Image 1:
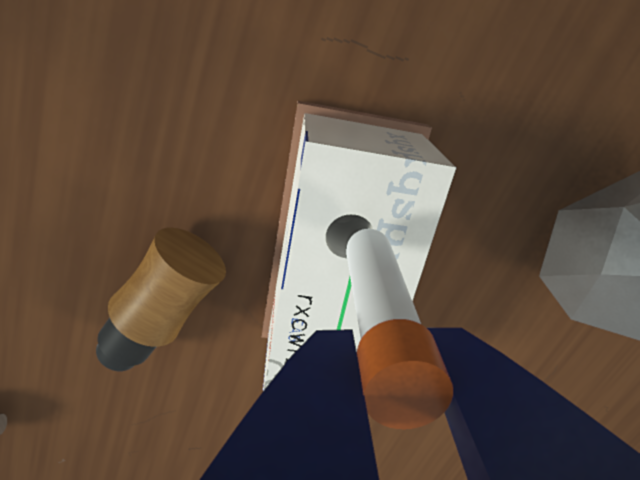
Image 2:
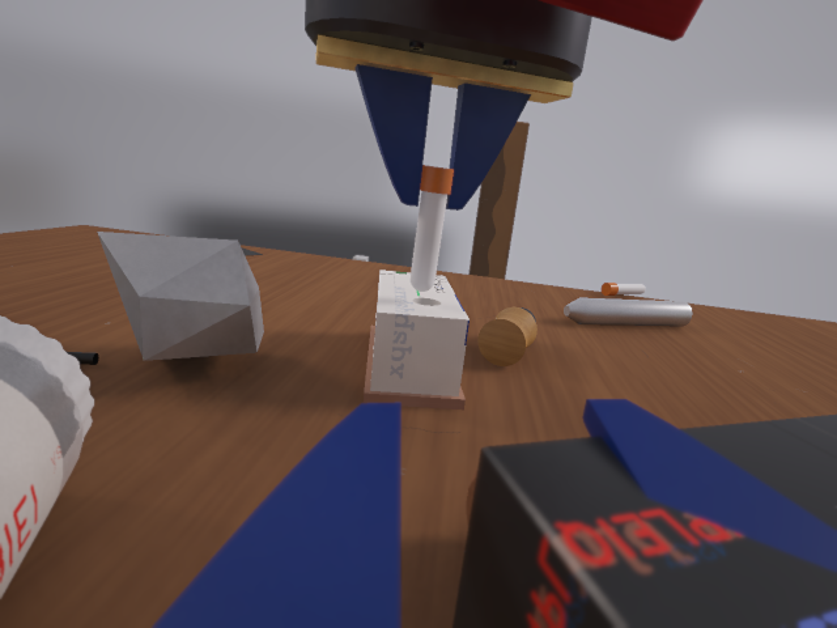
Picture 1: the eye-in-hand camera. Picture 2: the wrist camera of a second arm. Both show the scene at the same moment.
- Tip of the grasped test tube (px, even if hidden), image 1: (366, 241)
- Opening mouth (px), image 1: (350, 236)
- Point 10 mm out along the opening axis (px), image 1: (354, 255)
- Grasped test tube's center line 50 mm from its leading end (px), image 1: (405, 386)
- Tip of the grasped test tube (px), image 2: (420, 291)
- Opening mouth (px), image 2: (426, 301)
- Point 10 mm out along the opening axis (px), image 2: (429, 279)
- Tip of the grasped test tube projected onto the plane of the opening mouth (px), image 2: (419, 302)
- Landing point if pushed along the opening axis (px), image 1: (363, 232)
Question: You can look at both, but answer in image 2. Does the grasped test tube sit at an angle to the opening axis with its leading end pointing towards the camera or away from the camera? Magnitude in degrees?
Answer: Away, 1.6 degrees
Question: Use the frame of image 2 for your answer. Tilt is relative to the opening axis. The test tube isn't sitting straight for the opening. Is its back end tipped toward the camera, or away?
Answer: Toward
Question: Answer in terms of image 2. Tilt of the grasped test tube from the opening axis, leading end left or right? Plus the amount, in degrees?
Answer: Left, 1.6 degrees
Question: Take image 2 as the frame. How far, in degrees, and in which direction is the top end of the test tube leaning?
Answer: 1.6° to the right
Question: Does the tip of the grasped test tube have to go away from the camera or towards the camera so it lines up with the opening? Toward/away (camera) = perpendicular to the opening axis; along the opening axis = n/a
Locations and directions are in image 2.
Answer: Away
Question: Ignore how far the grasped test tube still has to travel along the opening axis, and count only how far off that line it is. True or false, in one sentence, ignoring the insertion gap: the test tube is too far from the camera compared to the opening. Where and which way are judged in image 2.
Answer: False, it is not too far from the camera.
